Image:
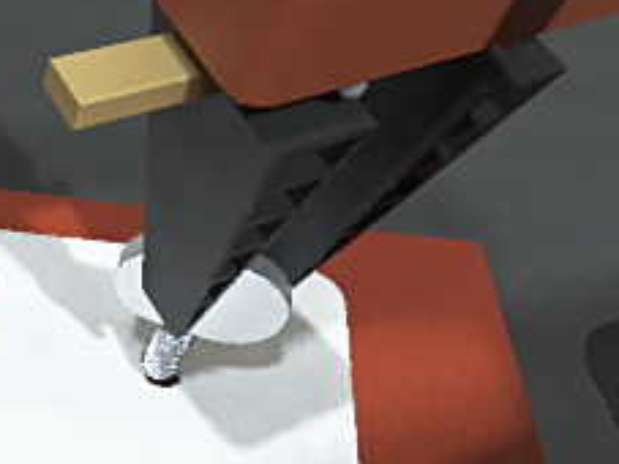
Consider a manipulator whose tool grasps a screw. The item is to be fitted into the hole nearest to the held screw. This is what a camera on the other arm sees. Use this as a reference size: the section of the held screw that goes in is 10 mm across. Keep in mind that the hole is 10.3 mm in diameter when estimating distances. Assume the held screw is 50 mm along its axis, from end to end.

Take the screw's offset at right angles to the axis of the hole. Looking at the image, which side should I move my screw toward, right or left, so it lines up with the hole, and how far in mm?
Right, 1.8 mm
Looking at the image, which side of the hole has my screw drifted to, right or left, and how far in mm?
Left, 1.8 mm
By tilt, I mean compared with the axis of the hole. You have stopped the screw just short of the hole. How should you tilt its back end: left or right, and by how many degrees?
Left, 14°
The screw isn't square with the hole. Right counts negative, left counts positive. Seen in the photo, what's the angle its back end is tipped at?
-14°
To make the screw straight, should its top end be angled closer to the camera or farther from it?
It should be angled farther from the camera.
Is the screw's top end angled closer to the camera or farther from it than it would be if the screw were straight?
It's angled closer to the camera.
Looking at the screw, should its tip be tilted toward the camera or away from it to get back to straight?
toward
